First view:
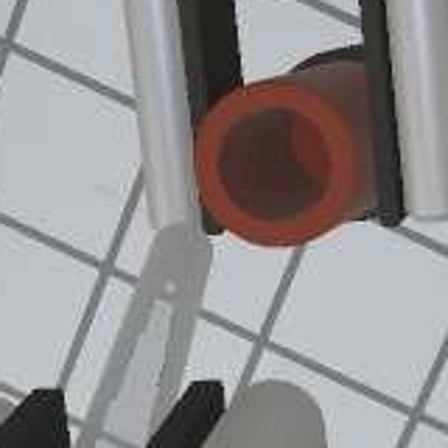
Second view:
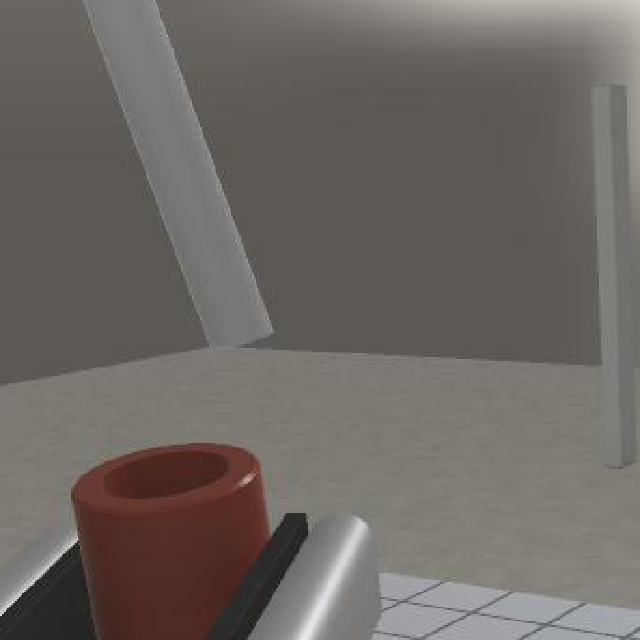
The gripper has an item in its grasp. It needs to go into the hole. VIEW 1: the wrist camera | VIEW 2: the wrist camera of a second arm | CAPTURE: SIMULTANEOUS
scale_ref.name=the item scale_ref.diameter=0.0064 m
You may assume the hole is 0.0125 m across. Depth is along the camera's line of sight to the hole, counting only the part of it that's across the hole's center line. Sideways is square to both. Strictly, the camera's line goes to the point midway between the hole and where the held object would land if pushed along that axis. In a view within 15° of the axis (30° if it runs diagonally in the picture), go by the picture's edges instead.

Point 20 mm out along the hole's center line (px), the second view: (134, 275)
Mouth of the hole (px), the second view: (166, 473)
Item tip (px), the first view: (182, 252)
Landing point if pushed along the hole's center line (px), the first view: (214, 237)
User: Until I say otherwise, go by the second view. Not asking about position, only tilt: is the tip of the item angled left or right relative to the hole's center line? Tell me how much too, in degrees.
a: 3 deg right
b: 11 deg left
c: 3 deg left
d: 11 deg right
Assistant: d
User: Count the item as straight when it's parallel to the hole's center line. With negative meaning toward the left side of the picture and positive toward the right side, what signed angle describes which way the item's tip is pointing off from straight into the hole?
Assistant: +11°
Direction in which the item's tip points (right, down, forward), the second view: [0.30, 0.94, 0.19]
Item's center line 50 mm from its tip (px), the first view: (137, 394)
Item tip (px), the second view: (242, 341)
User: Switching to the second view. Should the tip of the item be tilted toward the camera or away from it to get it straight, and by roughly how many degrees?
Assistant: Away from the camera, 10°
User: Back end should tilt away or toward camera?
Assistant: toward
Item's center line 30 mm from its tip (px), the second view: (136, 49)
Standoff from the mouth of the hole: 0.0109 m
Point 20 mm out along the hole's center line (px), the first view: (217, 187)
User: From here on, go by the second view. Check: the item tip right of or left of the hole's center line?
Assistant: Right
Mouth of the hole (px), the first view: (274, 164)
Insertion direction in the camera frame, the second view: [0.07, 0.95, 0.30]
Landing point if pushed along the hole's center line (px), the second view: (256, 443)
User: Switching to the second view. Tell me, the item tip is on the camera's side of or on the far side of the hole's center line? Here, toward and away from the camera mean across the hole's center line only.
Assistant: Far side
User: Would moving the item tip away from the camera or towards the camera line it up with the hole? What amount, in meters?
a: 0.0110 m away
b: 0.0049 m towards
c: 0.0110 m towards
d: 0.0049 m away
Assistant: b
